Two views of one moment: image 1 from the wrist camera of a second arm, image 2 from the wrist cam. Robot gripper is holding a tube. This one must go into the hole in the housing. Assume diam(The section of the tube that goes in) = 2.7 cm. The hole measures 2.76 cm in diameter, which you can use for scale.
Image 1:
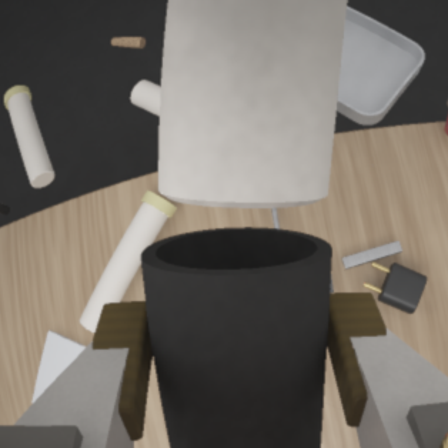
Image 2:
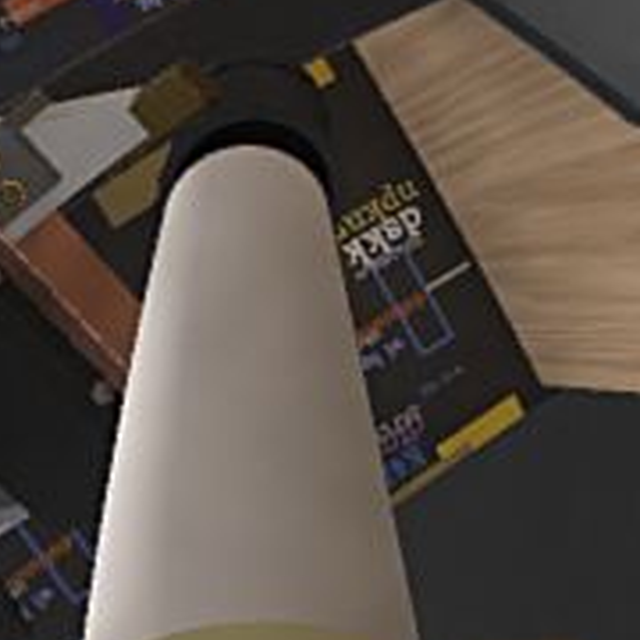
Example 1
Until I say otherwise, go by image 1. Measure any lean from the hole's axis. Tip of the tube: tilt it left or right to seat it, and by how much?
Right by 2°

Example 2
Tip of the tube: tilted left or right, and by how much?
Left by 2°

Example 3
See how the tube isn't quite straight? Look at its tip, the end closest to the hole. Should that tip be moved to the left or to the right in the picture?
Right

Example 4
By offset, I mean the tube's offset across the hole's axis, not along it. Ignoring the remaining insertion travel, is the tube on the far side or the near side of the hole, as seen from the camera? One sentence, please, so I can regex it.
It is on the near side.

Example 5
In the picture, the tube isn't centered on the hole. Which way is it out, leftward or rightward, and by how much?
Rightward, 1.2 mm

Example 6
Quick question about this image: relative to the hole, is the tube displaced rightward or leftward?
It's displaced rightward.

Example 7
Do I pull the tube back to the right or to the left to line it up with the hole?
left

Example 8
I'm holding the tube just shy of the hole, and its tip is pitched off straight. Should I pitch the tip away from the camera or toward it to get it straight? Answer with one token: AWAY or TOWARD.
TOWARD

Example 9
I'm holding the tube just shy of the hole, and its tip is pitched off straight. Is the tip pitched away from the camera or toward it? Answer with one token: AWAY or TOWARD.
AWAY

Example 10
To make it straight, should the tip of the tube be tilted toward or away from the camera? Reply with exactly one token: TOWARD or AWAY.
TOWARD
